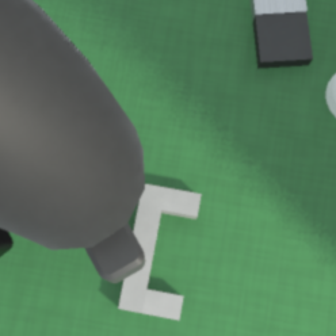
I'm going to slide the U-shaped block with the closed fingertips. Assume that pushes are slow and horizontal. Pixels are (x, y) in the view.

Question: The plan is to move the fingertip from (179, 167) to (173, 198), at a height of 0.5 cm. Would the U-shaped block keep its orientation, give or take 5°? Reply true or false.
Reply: true
